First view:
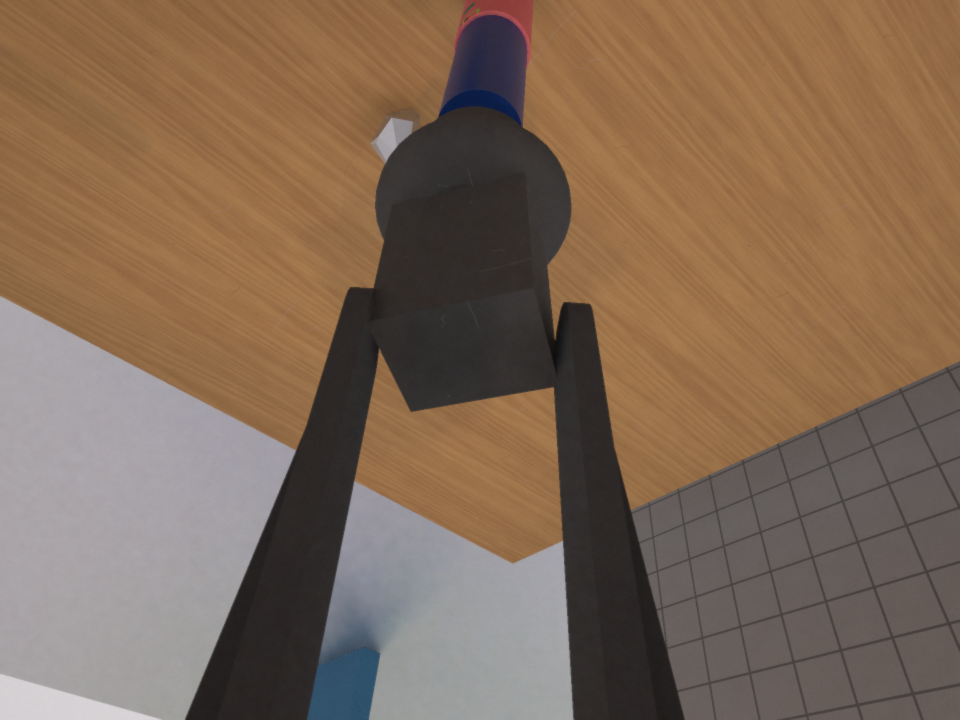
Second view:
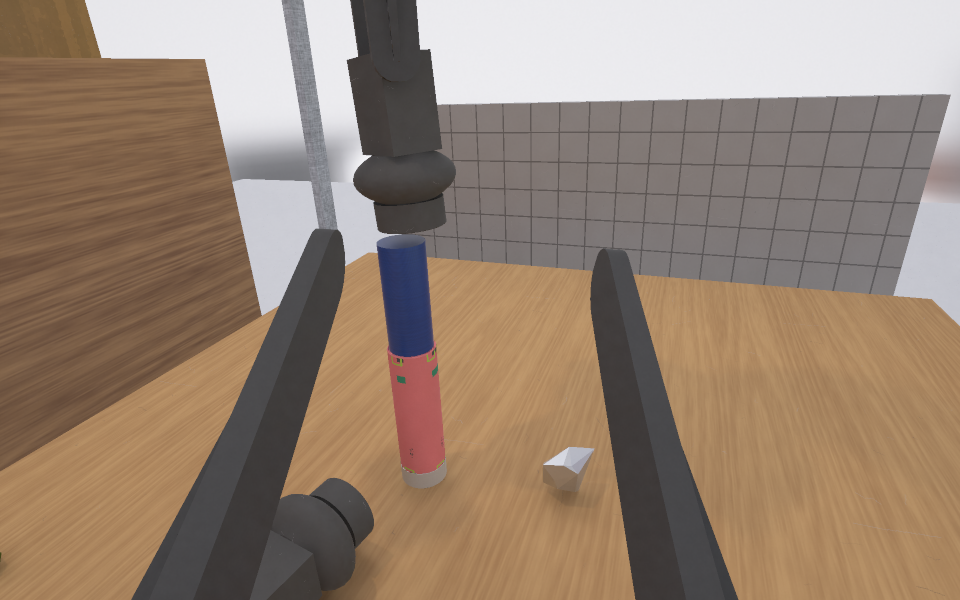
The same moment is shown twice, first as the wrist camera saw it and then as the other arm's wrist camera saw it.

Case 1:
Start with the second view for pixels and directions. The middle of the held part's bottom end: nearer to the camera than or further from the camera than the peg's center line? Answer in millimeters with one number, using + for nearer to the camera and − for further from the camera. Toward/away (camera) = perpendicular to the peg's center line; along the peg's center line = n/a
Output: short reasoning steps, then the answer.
The second view: leading end at (412, 225), peg at (400, 241)
The first view: leading end at (475, 166), peg at (479, 132)
Let g be the gap along the axis, d the offset away from the second view's camera, and s the offset to the right in the second view
s ≈ 6.7 mm
In the second view it looks 7.8 mm out along the axis: 0.96 g + 0.29 d = 7.8
In the first view it looks 0.5 mm across the axis (right is positive): 1.0 d - 0.08 s = 0.5
Solving: g = 7.8 mm, d = 1.0 mm
=> -1.0
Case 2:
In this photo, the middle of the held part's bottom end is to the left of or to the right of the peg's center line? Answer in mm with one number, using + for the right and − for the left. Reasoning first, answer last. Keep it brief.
Leading end at (412, 225), peg at (400, 241)
Gap along the axis ≈ 7.8 mm
Pushed straight on, it lands at (413, 239)
Its miss has a component of 12.9 px to the right
Scale that way ≈ 1.92 px/mm
Offset = 12.9 / 1.92 = 6.7 mm
=> +6.7
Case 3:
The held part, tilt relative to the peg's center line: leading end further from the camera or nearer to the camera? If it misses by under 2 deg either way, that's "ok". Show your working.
If it were straight, the held part would be seen about 75° from end-on
It's seen about 78° from end-on
Its back end leans 78 - 75 = 3° further from the camera, so its leading end points nearer to the camera
=> Nearer
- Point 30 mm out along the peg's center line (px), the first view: (470, 185)
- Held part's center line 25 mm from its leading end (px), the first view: (473, 210)
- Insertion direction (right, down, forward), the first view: [0.07, -0.71, 0.70]
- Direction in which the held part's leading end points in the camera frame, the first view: [0.01, -0.68, 0.73]
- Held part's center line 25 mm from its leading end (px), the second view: (405, 176)
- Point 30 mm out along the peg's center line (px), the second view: (395, 184)
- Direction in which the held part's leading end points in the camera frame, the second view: [0.10, 0.93, 0.35]
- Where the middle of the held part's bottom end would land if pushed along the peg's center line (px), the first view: (477, 153)
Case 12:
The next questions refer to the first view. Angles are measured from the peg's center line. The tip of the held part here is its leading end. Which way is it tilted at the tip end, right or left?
left
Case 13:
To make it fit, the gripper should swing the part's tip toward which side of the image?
Right
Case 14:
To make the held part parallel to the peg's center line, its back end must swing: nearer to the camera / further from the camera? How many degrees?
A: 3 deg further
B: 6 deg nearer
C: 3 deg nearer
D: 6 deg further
A
